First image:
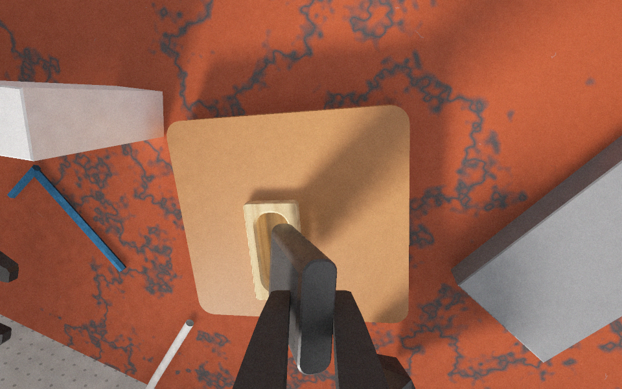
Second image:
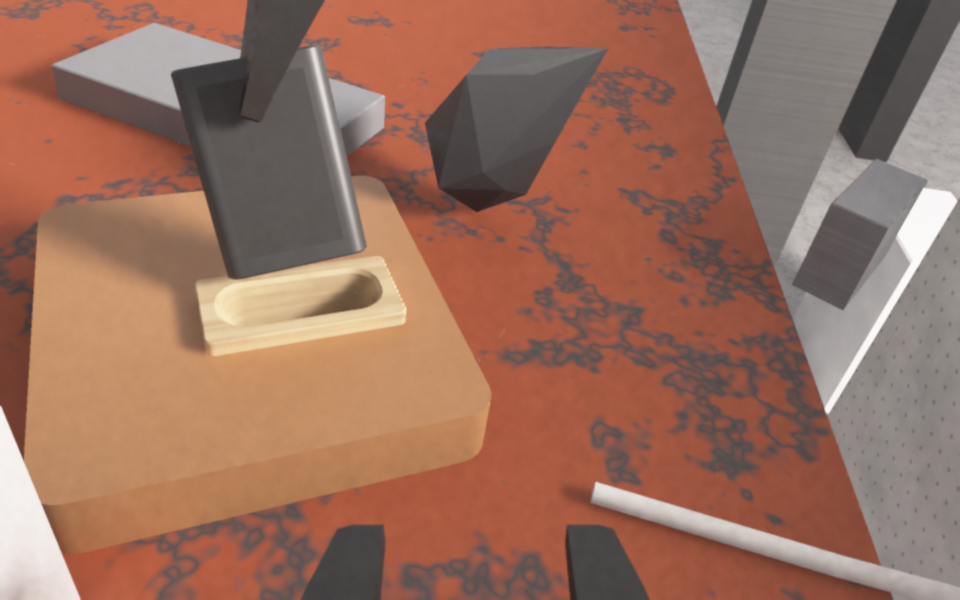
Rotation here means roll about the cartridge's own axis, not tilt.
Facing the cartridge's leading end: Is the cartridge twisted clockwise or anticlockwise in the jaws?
anticlockwise
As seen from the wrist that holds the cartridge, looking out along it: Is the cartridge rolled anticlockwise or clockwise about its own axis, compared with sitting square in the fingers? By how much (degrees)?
3 degrees clockwise
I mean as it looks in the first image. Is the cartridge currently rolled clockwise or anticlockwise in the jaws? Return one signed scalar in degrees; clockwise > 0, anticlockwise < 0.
3
